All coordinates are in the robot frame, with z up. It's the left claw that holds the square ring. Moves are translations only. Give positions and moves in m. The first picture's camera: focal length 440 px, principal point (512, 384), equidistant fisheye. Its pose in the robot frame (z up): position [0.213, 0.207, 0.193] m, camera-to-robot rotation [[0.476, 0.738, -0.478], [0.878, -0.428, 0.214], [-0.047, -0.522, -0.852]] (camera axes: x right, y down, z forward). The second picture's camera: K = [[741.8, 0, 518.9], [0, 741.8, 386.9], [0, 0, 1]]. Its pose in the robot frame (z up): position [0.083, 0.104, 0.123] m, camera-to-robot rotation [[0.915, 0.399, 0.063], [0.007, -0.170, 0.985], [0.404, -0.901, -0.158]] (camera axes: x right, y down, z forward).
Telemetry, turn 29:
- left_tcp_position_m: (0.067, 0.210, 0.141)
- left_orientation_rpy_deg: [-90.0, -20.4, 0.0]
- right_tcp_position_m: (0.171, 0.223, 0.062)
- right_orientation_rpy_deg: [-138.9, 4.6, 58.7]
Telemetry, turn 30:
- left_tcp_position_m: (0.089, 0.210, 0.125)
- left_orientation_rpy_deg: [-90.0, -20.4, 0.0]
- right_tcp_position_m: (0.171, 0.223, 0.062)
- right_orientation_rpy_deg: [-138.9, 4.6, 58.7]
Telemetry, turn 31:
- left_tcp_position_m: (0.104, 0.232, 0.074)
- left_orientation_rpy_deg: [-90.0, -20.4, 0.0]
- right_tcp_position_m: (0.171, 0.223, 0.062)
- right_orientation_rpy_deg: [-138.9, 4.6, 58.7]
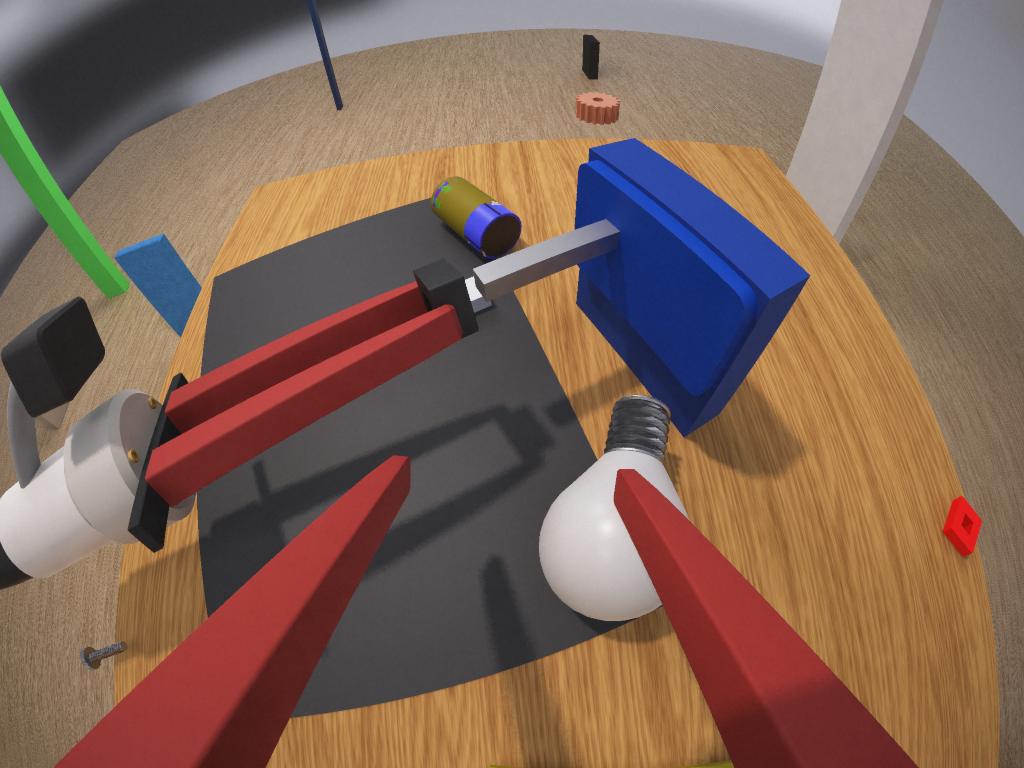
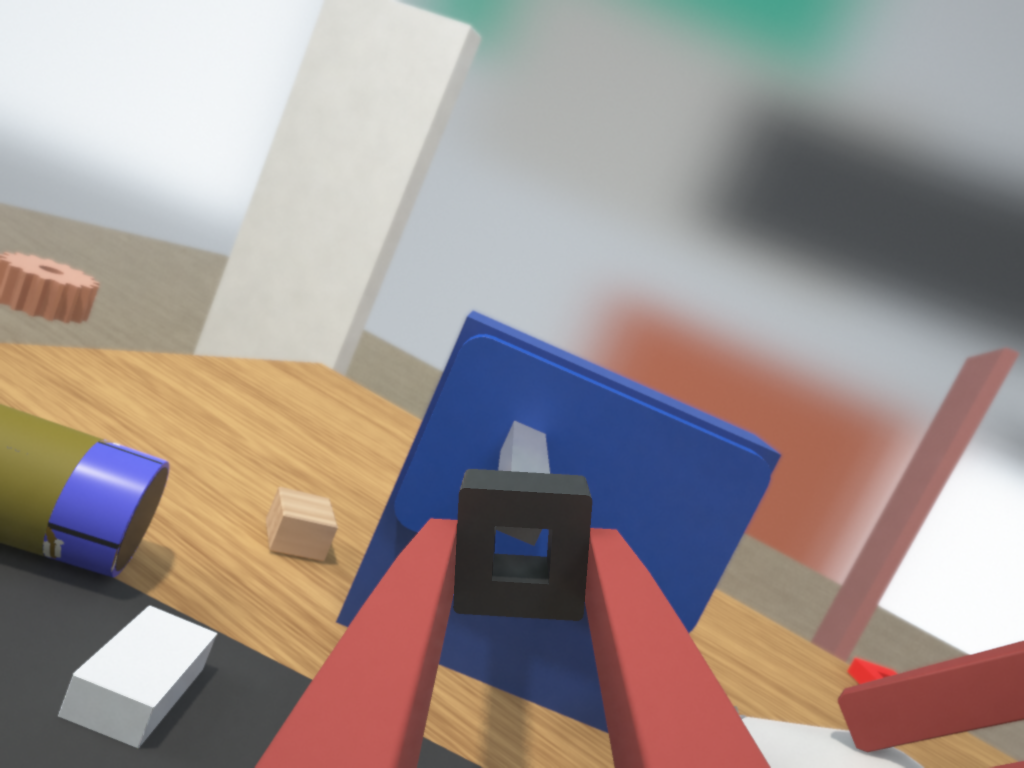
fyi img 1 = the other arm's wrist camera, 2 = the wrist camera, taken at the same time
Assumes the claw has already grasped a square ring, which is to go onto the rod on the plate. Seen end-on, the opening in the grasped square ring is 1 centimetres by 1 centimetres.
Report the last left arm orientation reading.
[-90.0, -20.4, 0.0]
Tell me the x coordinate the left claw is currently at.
0.104
